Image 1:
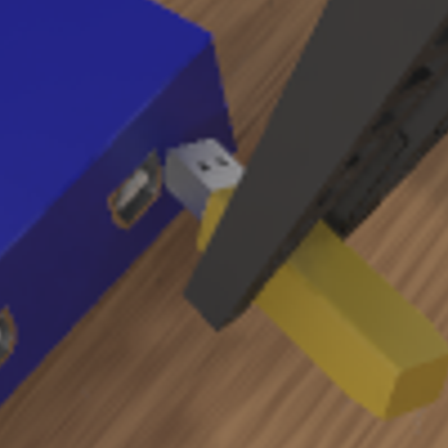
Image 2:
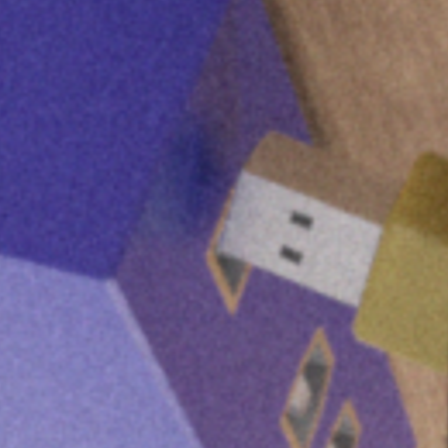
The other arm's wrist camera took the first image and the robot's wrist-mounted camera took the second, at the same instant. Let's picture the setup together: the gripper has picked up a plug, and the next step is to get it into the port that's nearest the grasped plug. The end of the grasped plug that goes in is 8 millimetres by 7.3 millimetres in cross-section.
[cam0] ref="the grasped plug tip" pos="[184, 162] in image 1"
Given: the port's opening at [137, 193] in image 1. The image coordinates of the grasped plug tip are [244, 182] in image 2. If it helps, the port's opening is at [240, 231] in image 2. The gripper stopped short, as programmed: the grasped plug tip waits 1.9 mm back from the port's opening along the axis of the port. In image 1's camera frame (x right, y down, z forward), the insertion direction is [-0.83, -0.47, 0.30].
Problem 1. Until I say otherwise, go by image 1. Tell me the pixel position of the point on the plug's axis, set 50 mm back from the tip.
[401, 370]
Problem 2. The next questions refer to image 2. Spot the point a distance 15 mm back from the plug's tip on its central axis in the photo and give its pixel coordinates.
[422, 254]
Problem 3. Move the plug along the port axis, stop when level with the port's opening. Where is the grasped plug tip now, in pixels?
[221, 176]
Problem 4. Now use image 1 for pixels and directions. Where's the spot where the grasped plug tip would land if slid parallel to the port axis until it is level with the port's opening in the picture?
[174, 156]
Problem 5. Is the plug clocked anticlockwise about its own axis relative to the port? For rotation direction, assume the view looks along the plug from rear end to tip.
no
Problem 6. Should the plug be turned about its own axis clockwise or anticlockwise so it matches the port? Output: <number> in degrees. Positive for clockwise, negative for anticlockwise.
-28
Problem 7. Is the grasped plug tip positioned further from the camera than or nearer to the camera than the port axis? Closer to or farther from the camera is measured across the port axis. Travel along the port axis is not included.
further
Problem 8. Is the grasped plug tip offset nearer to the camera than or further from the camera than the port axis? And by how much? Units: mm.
further, 3.9 mm
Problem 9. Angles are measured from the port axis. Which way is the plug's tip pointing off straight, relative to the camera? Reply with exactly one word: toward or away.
away
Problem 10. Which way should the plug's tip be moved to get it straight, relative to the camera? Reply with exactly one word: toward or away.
toward
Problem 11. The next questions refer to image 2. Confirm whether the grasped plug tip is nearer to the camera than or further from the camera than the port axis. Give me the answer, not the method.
nearer
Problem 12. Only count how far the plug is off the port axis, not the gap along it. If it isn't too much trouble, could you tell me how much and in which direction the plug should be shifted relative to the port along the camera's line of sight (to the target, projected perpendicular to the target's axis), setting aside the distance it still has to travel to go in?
7.5 mm away from the camera
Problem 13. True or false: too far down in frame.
False
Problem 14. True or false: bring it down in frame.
True
